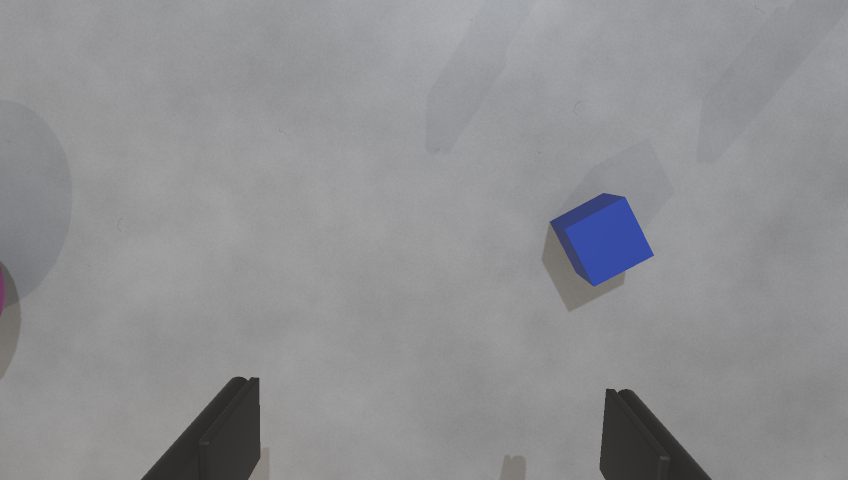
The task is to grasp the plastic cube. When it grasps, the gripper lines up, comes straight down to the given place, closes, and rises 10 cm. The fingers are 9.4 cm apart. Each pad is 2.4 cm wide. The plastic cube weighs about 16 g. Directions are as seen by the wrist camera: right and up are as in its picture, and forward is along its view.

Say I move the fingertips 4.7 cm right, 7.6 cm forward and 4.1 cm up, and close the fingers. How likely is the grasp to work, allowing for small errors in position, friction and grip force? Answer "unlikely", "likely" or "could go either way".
likely

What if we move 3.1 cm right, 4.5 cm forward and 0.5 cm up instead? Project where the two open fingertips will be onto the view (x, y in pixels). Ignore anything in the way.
(384, 363) and (646, 371)

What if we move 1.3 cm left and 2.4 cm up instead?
(214, 331) and (556, 342)

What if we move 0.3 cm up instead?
(260, 406) and (602, 417)

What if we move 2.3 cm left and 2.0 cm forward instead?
(206, 396) and (508, 406)

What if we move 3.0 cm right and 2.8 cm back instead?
(358, 458) and (779, 472)

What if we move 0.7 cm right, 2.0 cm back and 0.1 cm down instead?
(265, 448) and (660, 461)
